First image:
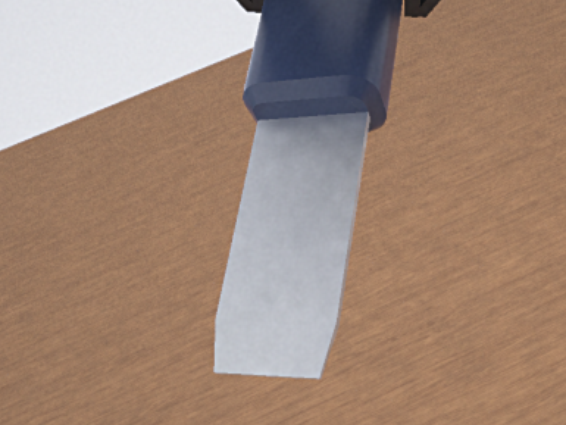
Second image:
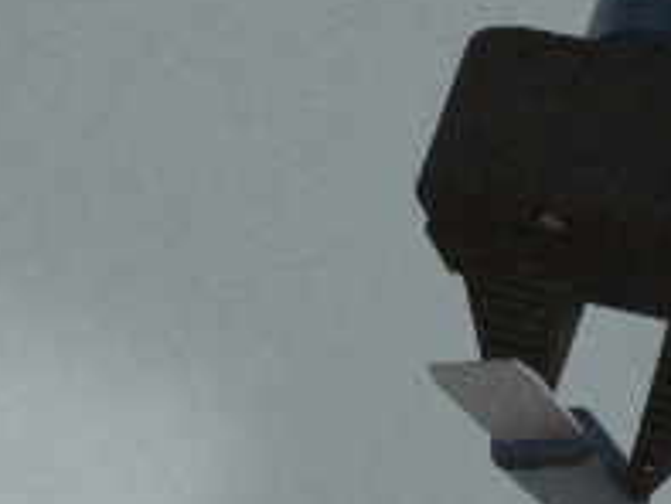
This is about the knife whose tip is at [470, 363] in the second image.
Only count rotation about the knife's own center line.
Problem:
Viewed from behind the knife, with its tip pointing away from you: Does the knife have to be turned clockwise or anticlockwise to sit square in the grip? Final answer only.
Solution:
anticlockwise
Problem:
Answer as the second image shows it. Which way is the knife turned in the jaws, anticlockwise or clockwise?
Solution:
anticlockwise
